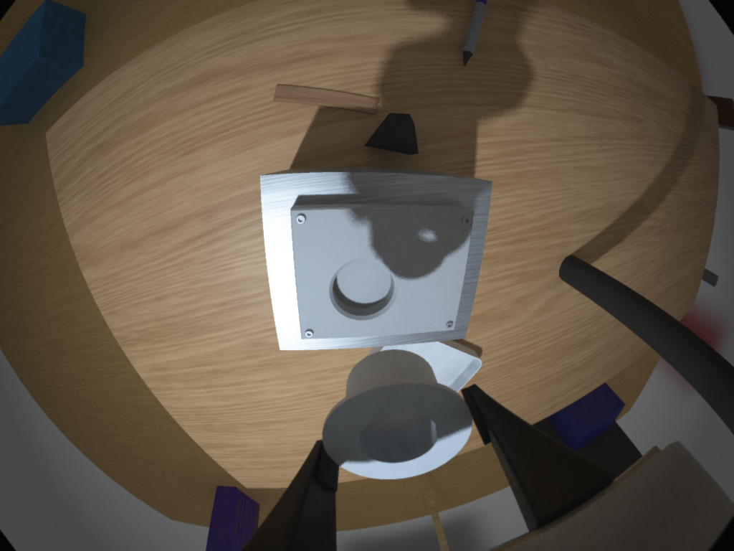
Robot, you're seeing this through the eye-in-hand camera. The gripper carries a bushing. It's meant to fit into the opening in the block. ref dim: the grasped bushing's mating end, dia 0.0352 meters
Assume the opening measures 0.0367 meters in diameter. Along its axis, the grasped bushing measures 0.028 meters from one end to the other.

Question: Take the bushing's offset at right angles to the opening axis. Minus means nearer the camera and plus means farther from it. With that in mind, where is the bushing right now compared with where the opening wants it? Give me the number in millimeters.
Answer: +9 mm
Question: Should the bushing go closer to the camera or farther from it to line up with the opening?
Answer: Closer
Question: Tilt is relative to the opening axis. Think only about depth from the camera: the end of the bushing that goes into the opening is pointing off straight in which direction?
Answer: Away from the camera
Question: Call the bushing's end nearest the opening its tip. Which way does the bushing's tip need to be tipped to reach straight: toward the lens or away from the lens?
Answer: Toward the lens, by 9.6°.
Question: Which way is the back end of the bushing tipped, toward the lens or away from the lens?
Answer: Toward the lens
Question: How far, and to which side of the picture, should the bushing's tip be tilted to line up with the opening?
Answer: 4.4° to the left
